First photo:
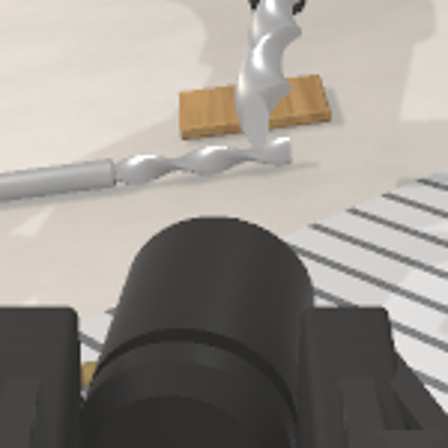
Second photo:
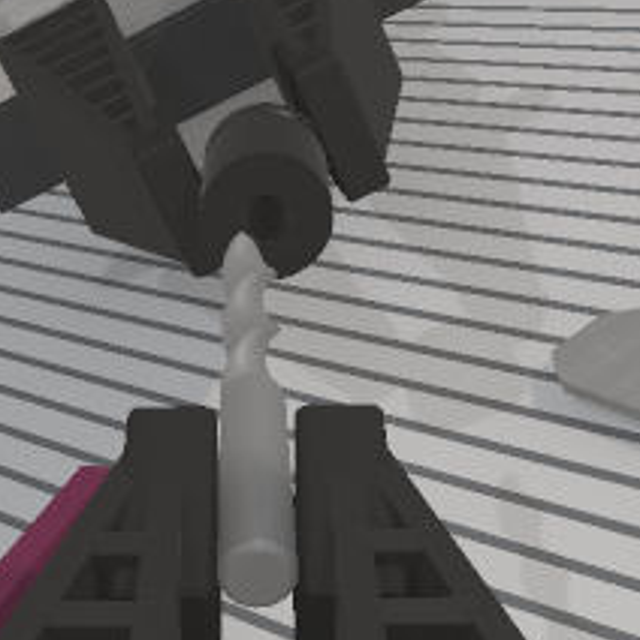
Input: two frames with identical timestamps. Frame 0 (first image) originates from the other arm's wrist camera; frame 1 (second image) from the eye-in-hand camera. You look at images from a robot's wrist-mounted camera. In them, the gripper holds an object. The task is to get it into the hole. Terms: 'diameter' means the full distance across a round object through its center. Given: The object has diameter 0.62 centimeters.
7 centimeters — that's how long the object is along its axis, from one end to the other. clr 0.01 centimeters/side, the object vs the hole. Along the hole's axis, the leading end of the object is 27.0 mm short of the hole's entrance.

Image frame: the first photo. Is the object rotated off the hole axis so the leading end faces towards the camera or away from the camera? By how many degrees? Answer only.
0°
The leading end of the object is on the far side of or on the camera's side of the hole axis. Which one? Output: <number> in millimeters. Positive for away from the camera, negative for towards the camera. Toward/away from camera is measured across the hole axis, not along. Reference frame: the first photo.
-5.4
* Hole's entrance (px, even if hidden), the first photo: x=220, y=300
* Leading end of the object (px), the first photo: x=255, y=120
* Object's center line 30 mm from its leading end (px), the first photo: x=280, y=9
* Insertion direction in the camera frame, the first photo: [-0.15, 0.61, -0.78]
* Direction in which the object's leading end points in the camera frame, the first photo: [-0.14, 0.62, -0.77]
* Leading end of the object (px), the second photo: x=248, y=256
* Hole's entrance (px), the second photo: x=266, y=217
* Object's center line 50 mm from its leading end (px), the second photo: x=254, y=456
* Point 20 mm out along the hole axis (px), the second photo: x=268, y=274
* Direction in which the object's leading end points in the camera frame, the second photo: [-0.01, -0.50, 0.87]
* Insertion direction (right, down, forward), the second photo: [0.00, -0.51, 0.86]
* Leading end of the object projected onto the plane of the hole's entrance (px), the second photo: x=248, y=181
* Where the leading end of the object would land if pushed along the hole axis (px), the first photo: x=222, y=249
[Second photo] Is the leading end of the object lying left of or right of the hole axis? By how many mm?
Left, 2.3 mm
